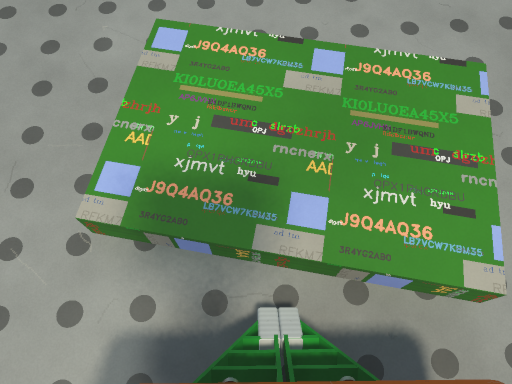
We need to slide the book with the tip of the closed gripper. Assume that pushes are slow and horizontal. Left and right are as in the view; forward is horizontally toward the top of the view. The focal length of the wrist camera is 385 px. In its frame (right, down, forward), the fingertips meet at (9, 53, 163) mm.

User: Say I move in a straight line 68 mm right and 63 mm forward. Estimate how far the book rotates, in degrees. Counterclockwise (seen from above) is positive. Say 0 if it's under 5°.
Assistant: 29

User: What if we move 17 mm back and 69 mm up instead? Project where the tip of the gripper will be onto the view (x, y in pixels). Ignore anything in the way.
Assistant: (294, 353)

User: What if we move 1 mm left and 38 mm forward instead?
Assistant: (273, 229)

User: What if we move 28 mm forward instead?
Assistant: (276, 250)
